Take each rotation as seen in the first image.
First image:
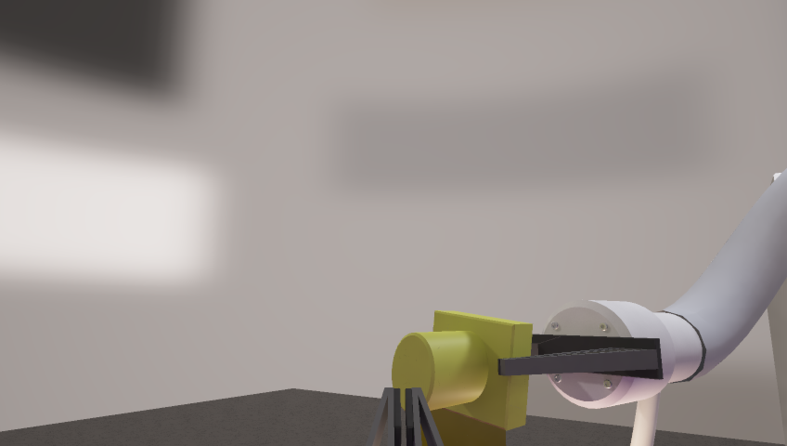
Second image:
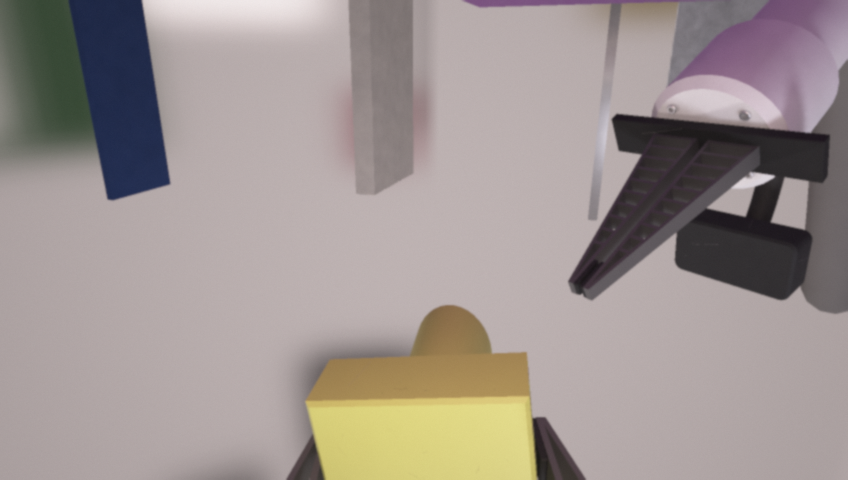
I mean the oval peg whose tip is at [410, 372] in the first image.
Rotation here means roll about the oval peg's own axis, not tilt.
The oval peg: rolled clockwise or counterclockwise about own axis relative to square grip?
clockwise
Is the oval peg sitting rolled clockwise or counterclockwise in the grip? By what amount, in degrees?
clockwise, 8°
